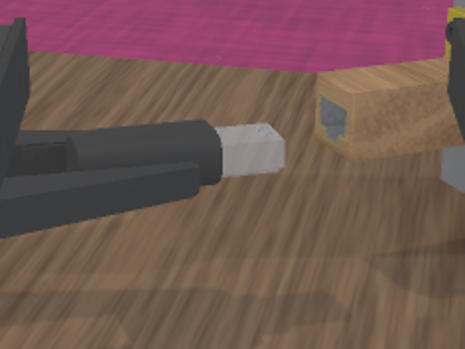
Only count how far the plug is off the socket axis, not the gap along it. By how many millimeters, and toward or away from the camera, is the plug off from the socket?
6 mm toward the camera.
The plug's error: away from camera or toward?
Toward the camera.
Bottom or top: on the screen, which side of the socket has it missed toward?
bottom
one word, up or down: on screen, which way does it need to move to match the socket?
up
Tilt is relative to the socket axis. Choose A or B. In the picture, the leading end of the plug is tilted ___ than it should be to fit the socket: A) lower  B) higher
A
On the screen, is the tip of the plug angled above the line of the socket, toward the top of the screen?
No
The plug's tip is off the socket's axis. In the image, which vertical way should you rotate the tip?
Up
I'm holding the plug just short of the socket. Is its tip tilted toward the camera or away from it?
Toward the camera.
